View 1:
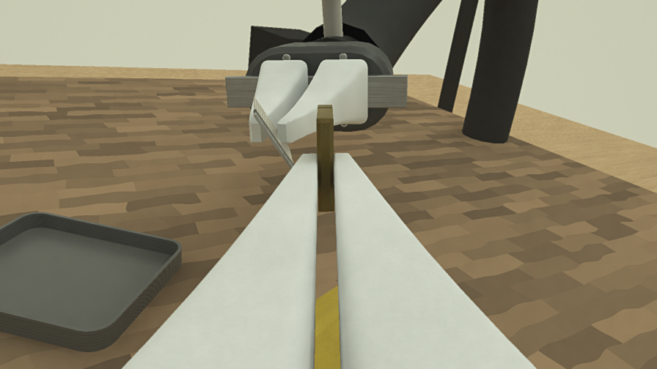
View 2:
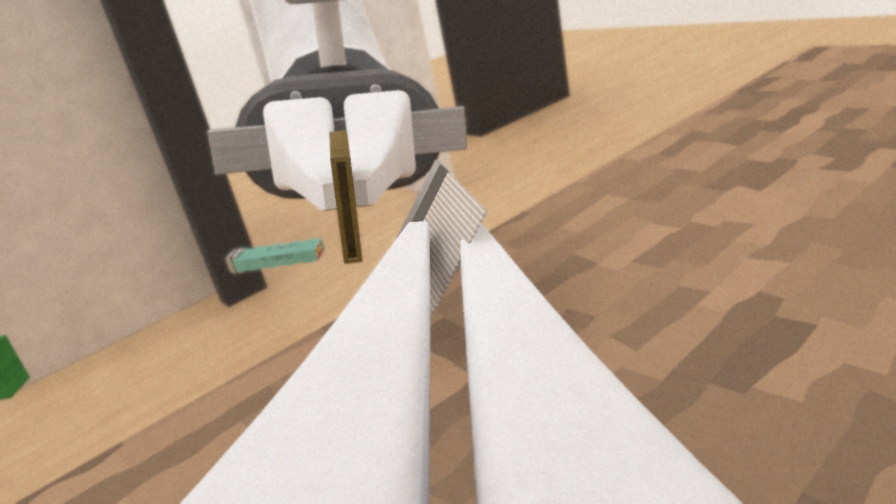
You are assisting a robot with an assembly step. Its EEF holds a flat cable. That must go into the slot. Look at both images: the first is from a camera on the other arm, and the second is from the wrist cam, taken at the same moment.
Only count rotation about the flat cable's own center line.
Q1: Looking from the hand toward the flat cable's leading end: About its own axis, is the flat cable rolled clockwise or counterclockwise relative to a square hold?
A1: Clockwise

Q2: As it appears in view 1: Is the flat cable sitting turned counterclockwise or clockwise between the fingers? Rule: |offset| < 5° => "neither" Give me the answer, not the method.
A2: Counterclockwise

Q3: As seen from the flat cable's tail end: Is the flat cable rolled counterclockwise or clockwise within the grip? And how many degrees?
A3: 30° clockwise

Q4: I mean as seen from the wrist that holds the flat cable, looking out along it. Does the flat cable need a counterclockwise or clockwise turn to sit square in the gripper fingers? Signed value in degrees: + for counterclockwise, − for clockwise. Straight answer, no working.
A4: 30
